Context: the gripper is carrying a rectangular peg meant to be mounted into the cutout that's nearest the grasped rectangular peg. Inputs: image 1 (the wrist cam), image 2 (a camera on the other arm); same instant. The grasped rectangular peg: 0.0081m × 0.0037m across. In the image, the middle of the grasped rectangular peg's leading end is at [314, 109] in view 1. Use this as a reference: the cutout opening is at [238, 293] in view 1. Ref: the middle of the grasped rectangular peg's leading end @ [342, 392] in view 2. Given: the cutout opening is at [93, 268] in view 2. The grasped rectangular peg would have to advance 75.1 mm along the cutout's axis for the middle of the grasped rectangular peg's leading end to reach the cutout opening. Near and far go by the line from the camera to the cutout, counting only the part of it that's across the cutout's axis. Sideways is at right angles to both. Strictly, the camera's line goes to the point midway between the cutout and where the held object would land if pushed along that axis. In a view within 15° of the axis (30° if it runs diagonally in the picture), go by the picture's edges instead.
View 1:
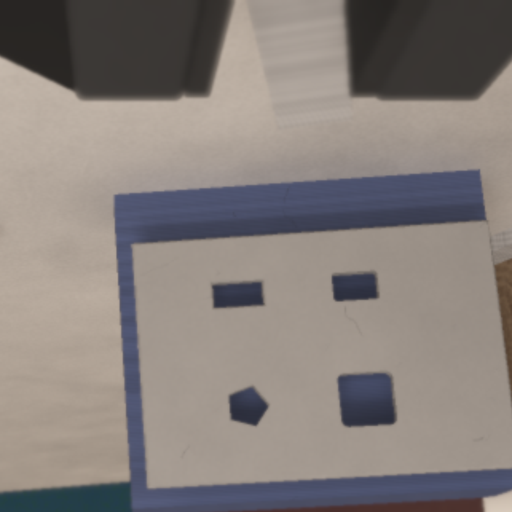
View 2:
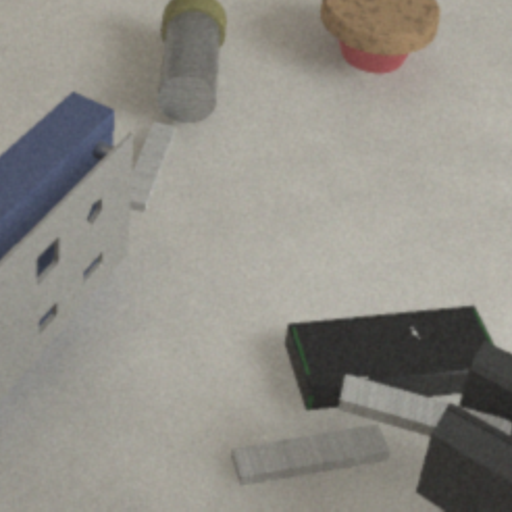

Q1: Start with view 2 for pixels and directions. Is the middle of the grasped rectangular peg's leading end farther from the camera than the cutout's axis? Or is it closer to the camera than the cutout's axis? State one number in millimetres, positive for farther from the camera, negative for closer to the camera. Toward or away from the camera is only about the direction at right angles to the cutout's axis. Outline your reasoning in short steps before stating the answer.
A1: View 2: tip at [342, 392], cutout at [93, 268]
View 1: tip at [314, 109], cutout at [238, 293]
Let g be the gap along the axis, d the offset away from view 2's camera, and s the offset downward in view 2
s ≈ -1.7 mm
In view 2 it looks 68.6 mm out along the axis: 0.93 g + 0.38 d = 68.6
In view 1 it looks 1.5 mm across the axis (right is positive): -0.87 d + 0.49 s = 1.5
Solving: g = 74.9 mm, d = -2.7 mm
Answer: -2.7
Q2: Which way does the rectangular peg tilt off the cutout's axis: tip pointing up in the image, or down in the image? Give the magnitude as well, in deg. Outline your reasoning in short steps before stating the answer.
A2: Tip at [342, 392]
20 mm back along its center line: [423, 415]
If it were straight, that would be at [419, 432]
The difference has a component of 17.4 px up in the image
At about 4.34 px/mm, that's 17.4 / 4.34 = 4.0 mm
Its back end leans asin(4.0 / 20) = 12° that way, so its tip points down in the image
Answer: 12° down
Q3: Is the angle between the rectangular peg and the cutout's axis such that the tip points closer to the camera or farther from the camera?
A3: Closer
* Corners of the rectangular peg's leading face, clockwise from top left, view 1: [277, 98], [351, 88], [352, 119], [278, 129]
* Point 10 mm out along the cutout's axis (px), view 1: [244, 275]
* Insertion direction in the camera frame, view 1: [0.05, 0.18, 0.98]
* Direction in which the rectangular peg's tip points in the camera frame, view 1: [0.29, 0.15, 0.94]
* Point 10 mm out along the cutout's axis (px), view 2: [123, 284]
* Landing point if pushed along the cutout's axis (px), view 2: [92, 260]
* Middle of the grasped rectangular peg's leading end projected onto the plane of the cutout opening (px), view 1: [241, 309]
